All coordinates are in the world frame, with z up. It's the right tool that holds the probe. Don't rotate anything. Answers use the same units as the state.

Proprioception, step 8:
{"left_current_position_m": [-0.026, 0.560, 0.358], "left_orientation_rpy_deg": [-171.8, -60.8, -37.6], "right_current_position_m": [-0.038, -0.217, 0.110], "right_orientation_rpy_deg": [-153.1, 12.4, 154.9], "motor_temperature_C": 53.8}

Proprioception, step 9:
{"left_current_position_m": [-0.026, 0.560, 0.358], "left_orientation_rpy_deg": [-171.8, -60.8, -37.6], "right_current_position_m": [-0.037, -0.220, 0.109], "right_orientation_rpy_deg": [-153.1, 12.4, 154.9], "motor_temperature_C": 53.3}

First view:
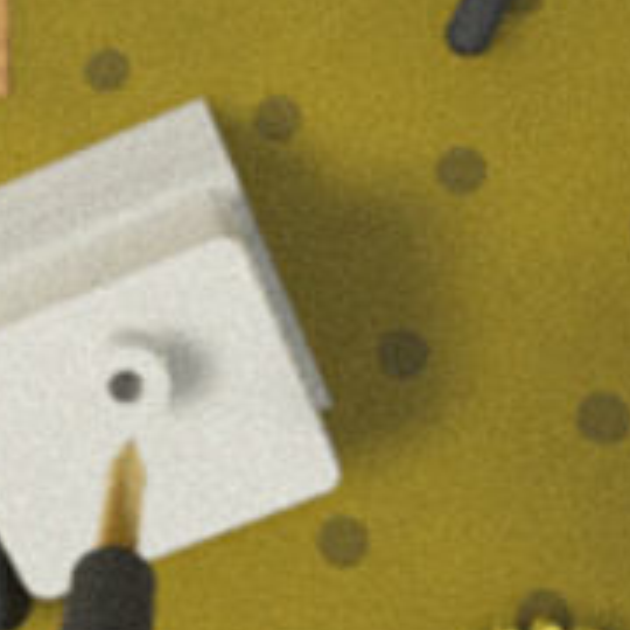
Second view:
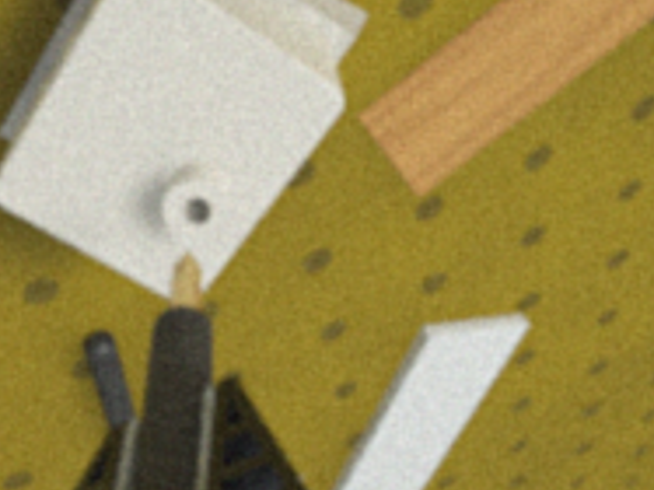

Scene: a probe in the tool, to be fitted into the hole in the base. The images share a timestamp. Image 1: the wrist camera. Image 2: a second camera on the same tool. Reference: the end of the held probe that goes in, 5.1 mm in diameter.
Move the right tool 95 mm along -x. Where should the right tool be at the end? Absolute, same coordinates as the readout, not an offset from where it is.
[-0.132, -0.220, 0.109]

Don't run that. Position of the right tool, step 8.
[-0.038, -0.217, 0.110]
